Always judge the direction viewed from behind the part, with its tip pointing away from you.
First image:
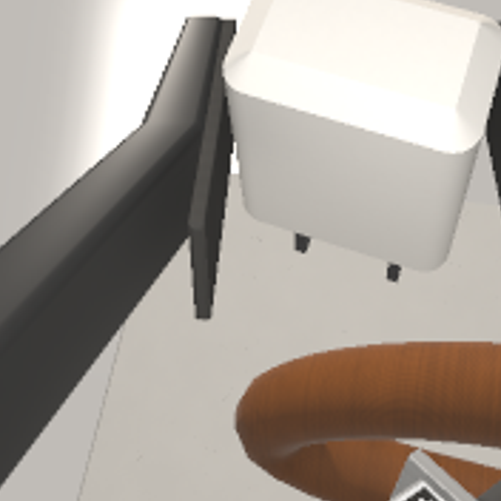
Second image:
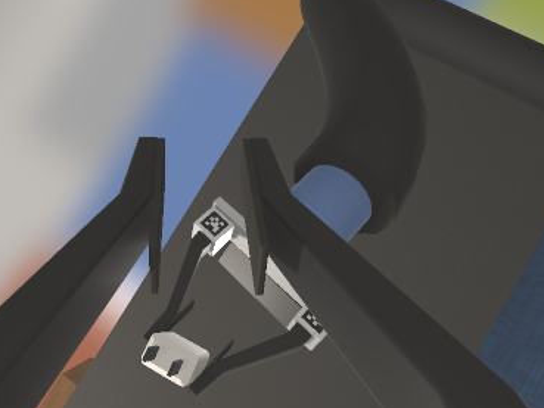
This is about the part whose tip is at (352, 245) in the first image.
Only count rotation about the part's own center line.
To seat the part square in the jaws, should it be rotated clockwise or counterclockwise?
Counterclockwise
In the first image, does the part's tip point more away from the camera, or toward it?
Away
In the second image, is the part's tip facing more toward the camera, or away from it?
Toward
